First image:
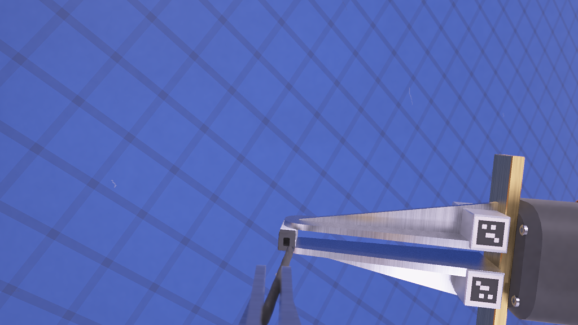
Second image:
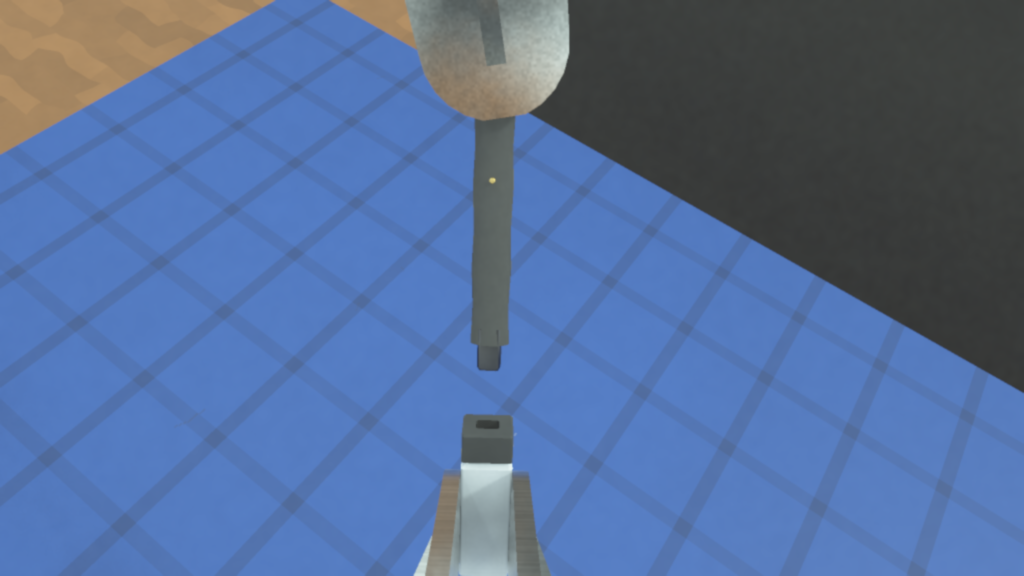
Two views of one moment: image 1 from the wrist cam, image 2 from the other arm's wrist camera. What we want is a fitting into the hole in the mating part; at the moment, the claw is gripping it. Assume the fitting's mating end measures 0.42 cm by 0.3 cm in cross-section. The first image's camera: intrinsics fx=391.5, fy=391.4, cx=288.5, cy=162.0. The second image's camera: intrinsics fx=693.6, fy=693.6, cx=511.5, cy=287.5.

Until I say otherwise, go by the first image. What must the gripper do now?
Tilt the fitting's tail end 2° to the right, pivoting on its tip. Twist it 4° anticlockwise, as seen from its tail end. Move the fitting 2.9 mm to the left. Then push it straight in.
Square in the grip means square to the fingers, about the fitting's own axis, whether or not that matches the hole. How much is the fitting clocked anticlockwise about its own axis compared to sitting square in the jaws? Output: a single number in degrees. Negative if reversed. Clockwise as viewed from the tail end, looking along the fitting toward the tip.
-5
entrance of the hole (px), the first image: (286, 241)
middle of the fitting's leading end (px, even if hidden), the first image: (290, 250)
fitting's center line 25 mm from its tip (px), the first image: (283, 268)
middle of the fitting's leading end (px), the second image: (488, 368)
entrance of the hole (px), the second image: (487, 424)
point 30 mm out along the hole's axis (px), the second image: (492, 272)
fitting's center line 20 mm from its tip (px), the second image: (491, 259)
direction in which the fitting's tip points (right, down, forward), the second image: [-0.03, 0.96, 0.27]
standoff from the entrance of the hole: 13.0 mm
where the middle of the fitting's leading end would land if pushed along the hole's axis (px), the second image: (487, 432)
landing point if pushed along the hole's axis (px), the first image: (292, 242)
